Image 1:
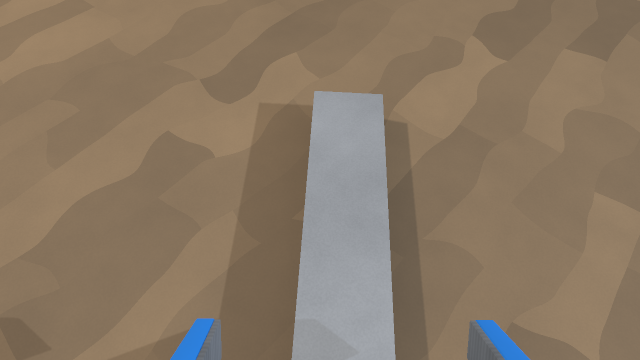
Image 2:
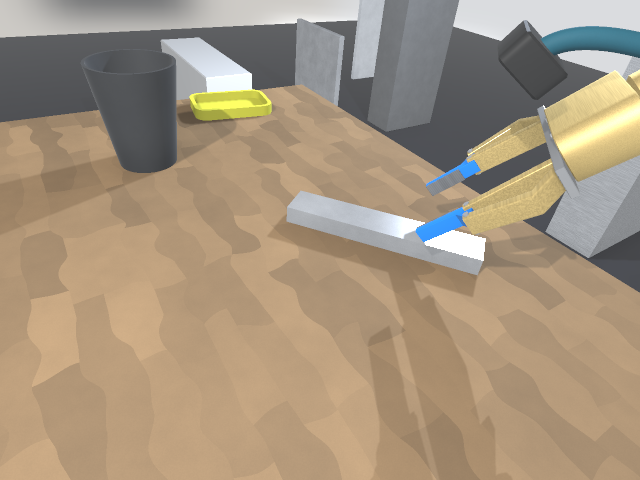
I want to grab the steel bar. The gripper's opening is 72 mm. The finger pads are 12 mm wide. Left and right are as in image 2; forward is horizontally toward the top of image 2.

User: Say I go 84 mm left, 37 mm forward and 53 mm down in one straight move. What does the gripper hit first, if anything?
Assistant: The table
